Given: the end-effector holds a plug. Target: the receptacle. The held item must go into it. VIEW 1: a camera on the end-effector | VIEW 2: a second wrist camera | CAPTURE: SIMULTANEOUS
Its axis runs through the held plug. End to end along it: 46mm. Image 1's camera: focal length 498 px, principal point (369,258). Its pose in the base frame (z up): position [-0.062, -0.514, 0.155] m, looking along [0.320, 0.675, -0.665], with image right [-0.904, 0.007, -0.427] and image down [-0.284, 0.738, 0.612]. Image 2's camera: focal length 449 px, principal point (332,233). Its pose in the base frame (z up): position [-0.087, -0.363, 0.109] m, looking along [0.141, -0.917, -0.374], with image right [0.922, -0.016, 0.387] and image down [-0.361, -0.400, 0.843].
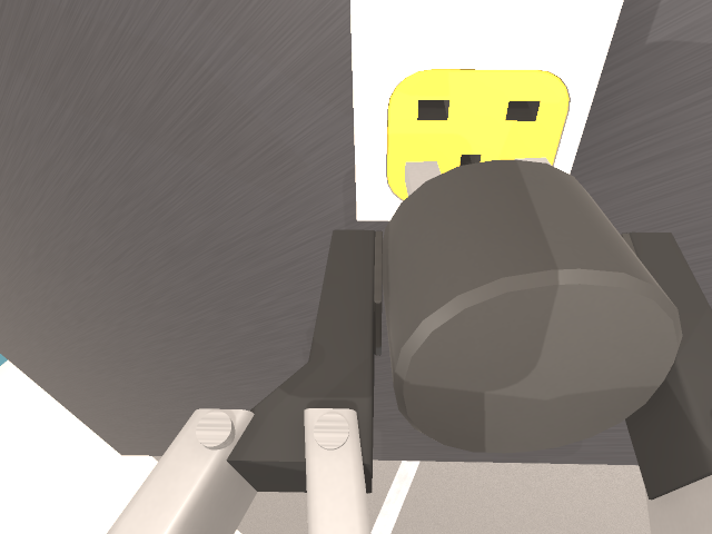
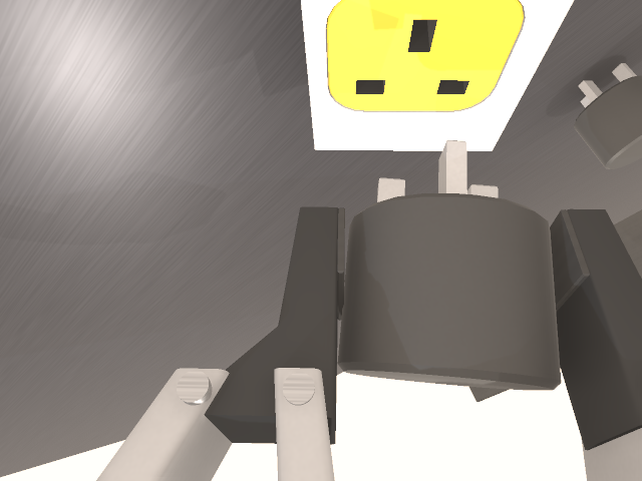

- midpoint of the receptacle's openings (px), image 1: (472,144)
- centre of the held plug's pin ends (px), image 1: (468,207)
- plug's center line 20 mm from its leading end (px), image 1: (491,266)
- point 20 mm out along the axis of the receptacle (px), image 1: (483,188)
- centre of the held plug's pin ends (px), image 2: (444,166)
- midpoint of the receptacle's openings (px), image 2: (417,60)
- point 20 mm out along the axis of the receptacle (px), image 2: (421,126)
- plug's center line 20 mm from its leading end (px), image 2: (443,250)
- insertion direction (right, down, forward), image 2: [0.02, -0.92, 0.40]
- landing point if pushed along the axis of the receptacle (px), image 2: (435,65)
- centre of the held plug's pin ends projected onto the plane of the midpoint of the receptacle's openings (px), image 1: (454,139)
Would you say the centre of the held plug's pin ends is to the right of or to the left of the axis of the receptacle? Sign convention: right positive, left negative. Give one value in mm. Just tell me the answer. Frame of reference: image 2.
4
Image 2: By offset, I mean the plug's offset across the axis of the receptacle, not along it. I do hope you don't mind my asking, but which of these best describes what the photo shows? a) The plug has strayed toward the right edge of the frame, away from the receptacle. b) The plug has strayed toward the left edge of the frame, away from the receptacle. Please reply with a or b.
a
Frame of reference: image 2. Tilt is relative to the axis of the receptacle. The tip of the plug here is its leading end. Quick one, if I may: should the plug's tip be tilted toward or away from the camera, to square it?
Away
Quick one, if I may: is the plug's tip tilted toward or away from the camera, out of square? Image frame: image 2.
Toward
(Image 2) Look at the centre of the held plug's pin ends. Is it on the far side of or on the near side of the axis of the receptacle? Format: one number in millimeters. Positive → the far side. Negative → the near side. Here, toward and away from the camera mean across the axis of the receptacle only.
3
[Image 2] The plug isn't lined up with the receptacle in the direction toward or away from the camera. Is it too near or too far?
Too far
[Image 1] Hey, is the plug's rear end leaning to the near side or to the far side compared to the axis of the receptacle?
near side
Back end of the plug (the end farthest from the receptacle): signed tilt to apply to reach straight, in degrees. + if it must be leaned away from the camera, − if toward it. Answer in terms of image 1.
3°
